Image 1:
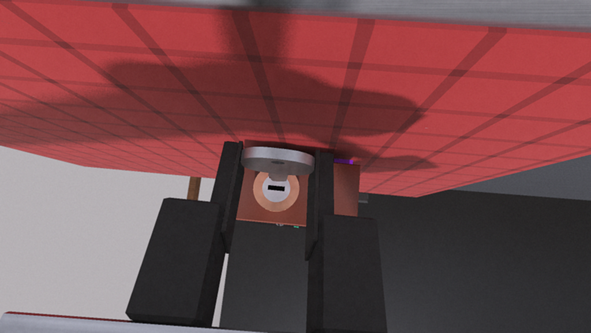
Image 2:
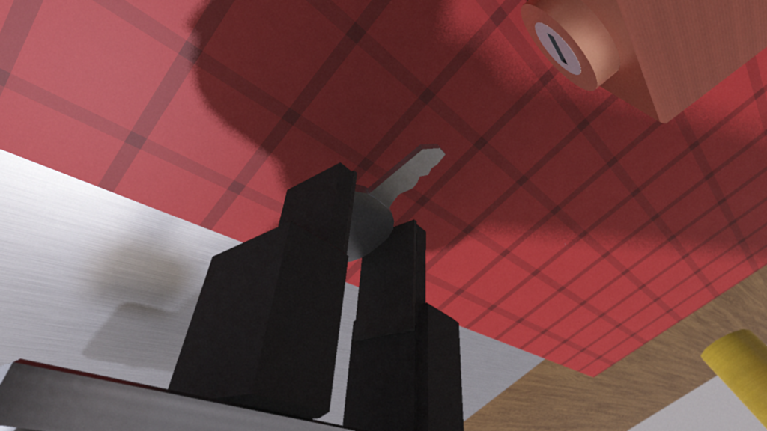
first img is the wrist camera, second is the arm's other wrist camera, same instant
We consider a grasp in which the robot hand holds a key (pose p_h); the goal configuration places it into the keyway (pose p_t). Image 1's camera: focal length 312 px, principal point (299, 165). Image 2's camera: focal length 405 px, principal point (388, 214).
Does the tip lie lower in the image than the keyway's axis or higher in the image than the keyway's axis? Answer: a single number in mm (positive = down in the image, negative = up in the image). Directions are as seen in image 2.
-0.7
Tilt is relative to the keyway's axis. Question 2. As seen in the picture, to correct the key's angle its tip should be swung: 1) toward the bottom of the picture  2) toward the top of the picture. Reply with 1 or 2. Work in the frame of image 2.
2
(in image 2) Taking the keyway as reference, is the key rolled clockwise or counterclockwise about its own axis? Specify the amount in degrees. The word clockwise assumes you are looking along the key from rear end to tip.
0°
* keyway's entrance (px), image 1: (276, 188)
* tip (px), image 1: (276, 178)
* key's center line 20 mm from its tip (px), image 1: (277, 169)
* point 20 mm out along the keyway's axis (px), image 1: (275, 183)
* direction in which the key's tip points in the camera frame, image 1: [-0.09, 0.21, 0.97]
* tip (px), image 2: (441, 148)
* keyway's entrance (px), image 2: (557, 49)
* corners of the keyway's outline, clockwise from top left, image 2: (546, 32), (553, 36), (568, 65), (561, 61)
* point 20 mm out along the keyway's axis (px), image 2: (484, 114)
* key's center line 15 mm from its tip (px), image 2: (393, 187)
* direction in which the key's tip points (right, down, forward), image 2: [0.75, -0.60, -0.28]
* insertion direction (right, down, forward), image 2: [0.72, -0.63, -0.27]
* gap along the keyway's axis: 32.3 mm
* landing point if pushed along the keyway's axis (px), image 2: (555, 46)
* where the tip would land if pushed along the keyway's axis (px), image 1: (277, 187)
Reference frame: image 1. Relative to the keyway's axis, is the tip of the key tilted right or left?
left
